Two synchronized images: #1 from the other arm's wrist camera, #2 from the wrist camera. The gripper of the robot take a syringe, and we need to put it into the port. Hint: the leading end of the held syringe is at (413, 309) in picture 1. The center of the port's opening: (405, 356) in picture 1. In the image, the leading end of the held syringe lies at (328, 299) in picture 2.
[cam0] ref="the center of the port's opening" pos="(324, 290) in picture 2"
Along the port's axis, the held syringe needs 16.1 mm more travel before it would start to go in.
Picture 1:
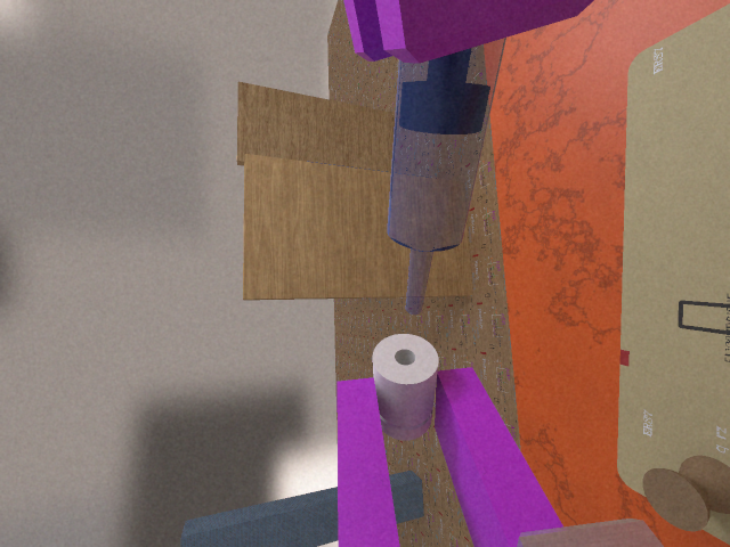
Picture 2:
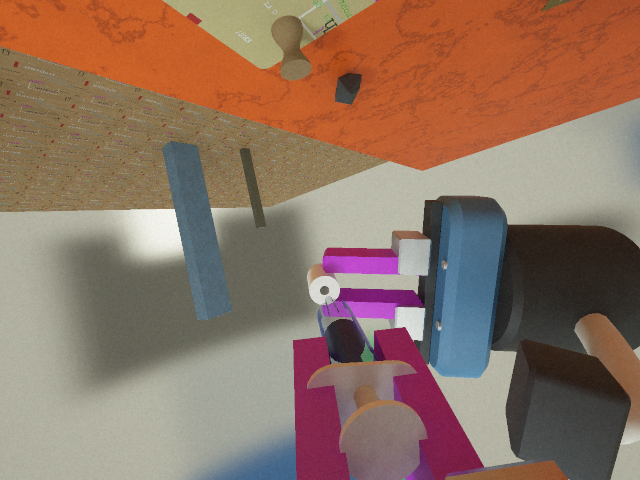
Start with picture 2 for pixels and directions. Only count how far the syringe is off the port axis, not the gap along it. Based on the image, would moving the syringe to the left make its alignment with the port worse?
No
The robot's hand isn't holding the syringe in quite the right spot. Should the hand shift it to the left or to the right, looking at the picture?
It should shift it to the left.
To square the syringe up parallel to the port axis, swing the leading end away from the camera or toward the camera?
toward
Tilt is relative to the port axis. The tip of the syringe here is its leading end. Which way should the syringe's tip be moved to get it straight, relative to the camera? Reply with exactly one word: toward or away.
toward
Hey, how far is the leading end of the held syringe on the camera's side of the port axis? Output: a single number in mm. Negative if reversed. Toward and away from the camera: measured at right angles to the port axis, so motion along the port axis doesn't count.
1.5
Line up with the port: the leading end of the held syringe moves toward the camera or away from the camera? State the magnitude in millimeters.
away, 1.5 mm
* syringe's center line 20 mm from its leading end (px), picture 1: (424, 232)
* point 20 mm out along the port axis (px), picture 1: (407, 296)
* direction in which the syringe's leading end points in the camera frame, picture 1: [-0.03, 0.83, 0.56]
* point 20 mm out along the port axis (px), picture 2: (329, 306)
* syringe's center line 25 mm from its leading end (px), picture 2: (336, 320)
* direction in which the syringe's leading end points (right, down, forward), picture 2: [-0.10, -0.13, 0.99]
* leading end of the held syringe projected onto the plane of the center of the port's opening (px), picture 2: (325, 287)
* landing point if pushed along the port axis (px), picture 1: (411, 357)
